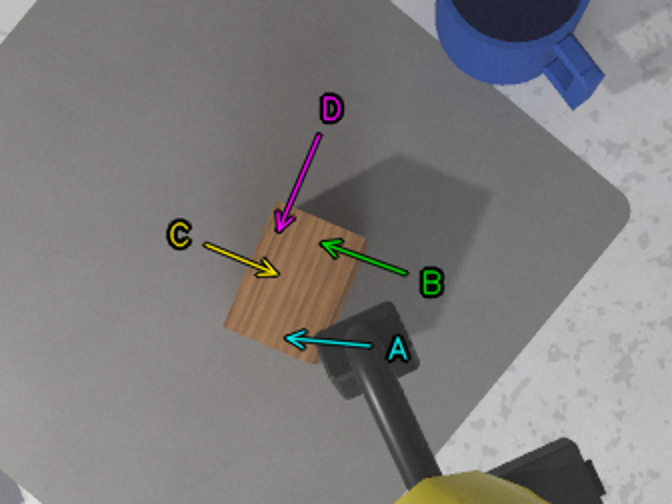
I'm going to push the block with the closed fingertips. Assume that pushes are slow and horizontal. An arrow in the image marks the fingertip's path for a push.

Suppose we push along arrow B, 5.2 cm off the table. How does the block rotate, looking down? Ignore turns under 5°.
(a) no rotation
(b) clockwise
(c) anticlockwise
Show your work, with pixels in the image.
The push goes from (405, 273) to (323, 243).
In the image, it goes mostly left.
The center of mass is at (298, 285).
The push's line passes above the center of mass.
Pushing left, above the center of mass, turns it counterclockwise.
Answer: c
